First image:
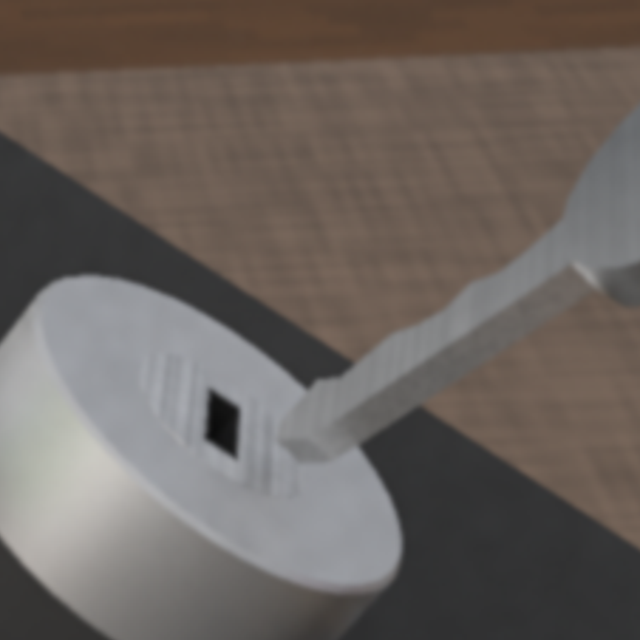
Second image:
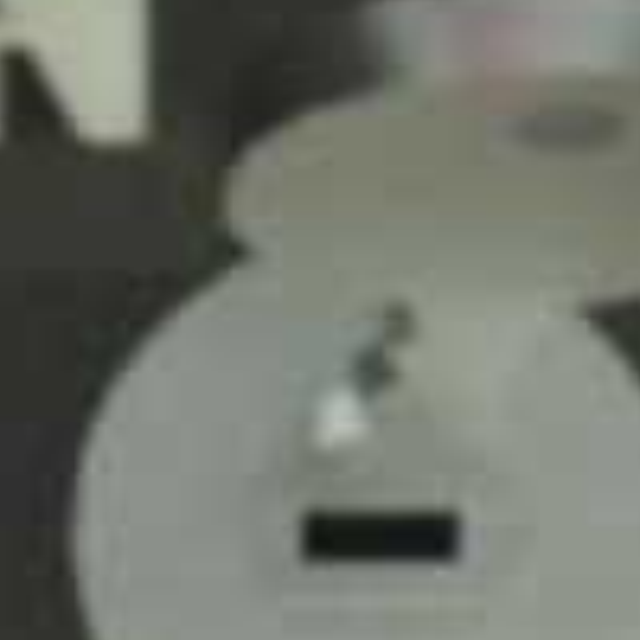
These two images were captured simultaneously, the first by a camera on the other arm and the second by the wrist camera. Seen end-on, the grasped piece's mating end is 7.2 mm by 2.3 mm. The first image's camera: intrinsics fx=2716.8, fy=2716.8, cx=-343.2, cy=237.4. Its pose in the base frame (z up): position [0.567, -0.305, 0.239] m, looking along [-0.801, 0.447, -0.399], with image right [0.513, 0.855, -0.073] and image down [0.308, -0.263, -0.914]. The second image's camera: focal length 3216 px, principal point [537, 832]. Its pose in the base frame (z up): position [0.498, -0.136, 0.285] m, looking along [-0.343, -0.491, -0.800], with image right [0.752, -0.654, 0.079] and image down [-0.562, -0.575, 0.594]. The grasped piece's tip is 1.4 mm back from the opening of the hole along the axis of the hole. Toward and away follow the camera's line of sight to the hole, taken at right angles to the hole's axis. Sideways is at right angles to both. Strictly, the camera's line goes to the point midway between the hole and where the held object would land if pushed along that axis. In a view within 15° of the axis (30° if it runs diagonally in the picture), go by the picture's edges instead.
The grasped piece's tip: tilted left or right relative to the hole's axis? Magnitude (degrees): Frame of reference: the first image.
Left, 14°

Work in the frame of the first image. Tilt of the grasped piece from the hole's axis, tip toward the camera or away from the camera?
Away

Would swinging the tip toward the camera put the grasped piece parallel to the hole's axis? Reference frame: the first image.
Yes
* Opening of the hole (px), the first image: [222, 423]
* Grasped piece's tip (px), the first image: [289, 443]
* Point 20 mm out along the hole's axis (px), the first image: [414, 195]
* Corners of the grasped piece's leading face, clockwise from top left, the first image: [279, 422], [302, 445], [299, 463], [276, 440]
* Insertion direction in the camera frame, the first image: [-0.50, 0.74, 0.46]
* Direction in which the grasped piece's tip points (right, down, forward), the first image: [-0.64, 0.55, 0.54]
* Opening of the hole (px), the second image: [381, 537]
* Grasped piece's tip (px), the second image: [382, 445]
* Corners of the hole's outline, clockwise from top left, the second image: [301, 509], [461, 509], [461, 564], [302, 564]
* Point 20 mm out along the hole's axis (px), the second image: [402, 505]
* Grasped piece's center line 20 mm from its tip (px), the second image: [459, 294]
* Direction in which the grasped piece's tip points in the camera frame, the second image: [-0.20, 0.19, 0.96]
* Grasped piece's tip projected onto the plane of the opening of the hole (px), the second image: [381, 447]
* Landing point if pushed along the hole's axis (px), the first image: [276, 458]
